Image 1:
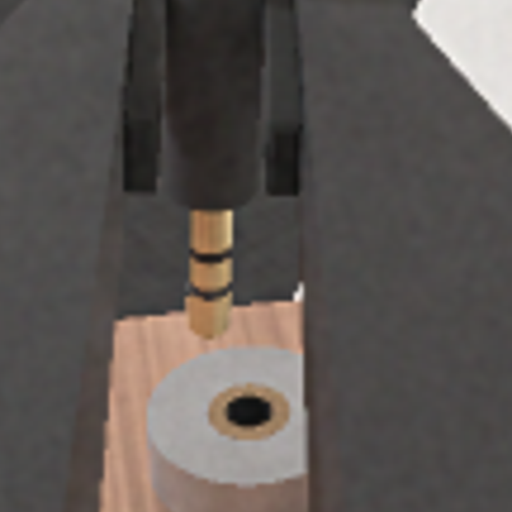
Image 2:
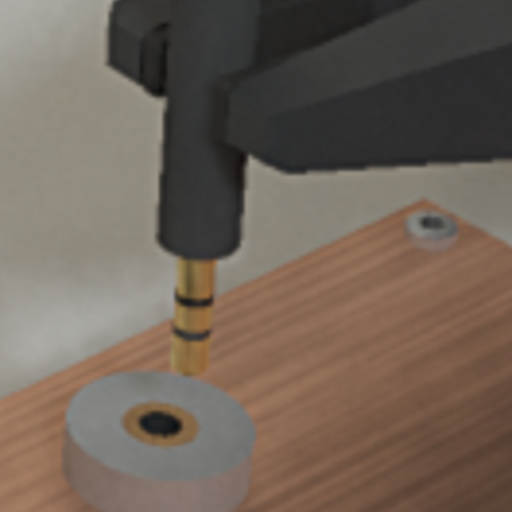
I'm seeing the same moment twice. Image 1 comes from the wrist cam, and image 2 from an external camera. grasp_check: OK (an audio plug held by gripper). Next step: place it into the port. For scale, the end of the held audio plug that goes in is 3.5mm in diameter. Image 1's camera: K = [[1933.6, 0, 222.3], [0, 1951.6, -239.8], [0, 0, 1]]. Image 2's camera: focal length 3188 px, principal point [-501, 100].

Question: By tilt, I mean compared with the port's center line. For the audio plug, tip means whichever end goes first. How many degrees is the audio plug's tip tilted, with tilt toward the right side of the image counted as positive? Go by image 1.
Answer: -3.1°

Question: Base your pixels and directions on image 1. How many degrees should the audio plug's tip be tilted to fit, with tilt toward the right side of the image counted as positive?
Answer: 3.1°
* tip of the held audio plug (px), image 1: [208, 330]
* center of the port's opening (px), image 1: [248, 411]
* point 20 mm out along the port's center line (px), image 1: [242, 213]
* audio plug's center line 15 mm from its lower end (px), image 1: [211, 175]
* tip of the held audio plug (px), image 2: [189, 369]
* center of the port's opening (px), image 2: [160, 424]
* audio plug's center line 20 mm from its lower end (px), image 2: [202, 182]
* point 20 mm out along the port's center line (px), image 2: [181, 248]
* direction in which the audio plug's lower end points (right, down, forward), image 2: [0.04, 0.88, 0.47]
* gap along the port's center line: 8.4 mm
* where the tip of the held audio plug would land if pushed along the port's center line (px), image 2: [180, 442]
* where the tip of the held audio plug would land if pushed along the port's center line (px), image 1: [211, 411]
